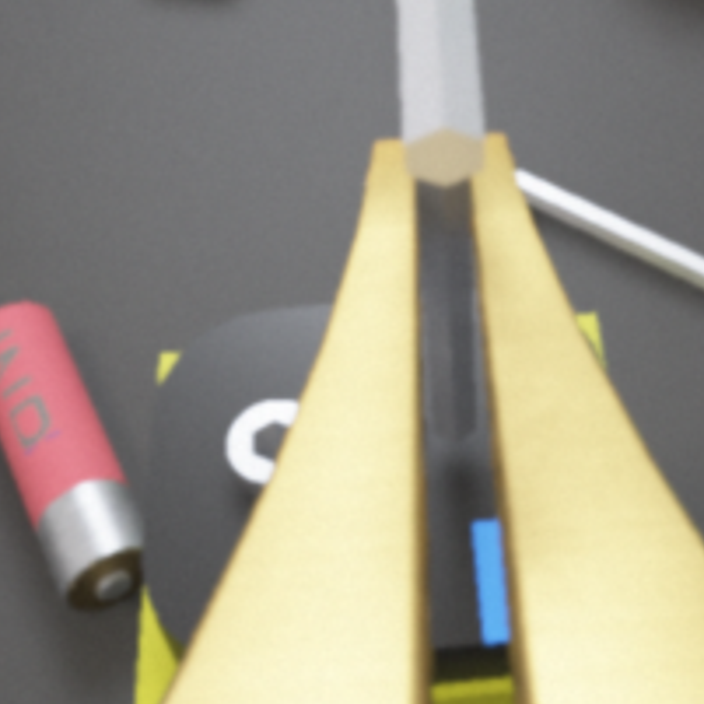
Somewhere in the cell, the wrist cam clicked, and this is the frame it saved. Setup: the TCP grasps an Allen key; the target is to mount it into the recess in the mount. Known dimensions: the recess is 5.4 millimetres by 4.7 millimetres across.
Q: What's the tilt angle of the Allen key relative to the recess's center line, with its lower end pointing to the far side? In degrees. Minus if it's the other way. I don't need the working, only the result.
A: 2

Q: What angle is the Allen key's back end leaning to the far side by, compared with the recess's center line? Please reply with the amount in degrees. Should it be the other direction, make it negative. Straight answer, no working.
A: -2

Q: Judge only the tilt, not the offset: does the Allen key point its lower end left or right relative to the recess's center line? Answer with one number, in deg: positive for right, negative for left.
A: 0

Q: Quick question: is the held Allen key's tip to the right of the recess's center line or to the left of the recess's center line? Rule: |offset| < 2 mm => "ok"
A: right

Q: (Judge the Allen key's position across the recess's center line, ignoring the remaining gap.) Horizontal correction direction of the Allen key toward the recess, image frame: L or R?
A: L
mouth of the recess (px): (273, 440)
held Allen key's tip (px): (454, 422)
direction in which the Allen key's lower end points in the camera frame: [0.01, 0.69, 0.72]
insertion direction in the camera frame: [0.02, 0.72, 0.69]
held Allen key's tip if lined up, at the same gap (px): (273, 439)
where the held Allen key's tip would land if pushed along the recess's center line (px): (454, 423)
